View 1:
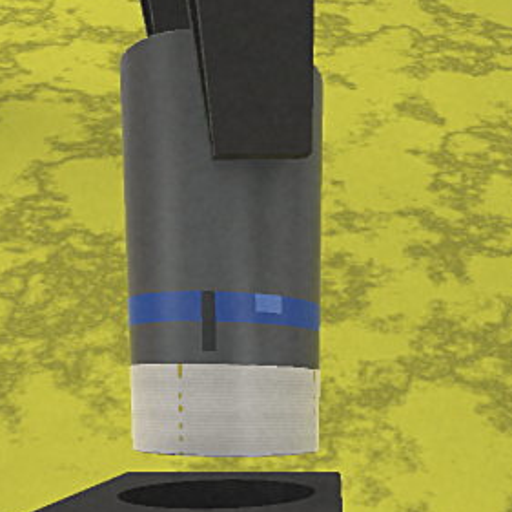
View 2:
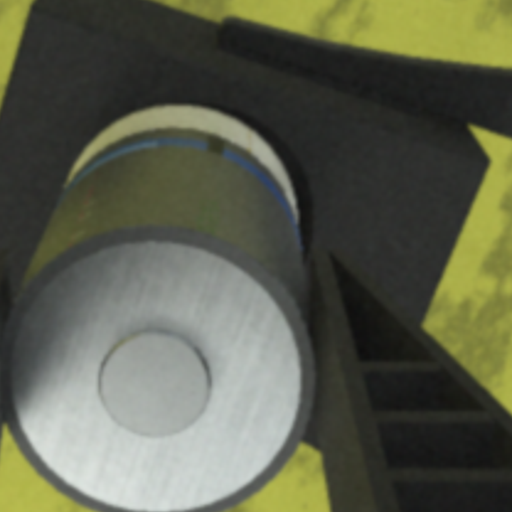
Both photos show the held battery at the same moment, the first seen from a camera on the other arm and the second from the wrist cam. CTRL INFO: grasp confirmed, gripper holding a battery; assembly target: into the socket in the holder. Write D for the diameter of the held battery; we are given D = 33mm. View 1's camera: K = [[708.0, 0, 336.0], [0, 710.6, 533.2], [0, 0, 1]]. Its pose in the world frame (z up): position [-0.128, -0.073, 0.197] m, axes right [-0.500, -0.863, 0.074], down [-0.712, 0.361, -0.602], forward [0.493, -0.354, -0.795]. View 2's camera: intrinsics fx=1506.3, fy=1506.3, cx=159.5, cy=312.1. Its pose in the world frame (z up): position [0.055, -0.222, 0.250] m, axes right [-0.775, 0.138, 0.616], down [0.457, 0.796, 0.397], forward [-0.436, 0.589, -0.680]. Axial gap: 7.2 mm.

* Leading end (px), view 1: (227, 450)
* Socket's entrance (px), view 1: (218, 492)
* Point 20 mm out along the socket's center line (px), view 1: (214, 377)
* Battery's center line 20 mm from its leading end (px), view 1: (226, 335)
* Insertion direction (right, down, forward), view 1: [0.00, 0.98, 0.21]
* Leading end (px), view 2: (178, 221)
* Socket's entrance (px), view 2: (193, 220)
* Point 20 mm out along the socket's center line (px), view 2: (191, 264)
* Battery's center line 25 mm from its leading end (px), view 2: (170, 274)
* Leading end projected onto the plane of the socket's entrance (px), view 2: (179, 206)
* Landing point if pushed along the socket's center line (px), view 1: (228, 490)
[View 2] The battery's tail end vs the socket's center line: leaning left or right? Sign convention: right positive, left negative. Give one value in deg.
-1
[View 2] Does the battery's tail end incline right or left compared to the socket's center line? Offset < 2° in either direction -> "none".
none
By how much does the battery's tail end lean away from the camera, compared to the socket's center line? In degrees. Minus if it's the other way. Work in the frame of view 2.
-1
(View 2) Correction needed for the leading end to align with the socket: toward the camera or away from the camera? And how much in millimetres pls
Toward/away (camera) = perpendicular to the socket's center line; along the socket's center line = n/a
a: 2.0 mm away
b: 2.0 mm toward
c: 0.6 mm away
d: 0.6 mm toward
a
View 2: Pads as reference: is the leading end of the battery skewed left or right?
Right
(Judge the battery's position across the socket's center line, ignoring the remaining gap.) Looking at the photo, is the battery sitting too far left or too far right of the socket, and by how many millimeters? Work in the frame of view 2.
Too far left, 2.2 mm
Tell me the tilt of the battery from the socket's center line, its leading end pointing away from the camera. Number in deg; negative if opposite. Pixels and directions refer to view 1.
-1
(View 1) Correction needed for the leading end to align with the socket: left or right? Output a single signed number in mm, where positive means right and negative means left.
-1.8
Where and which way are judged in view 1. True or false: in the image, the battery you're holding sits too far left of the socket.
False
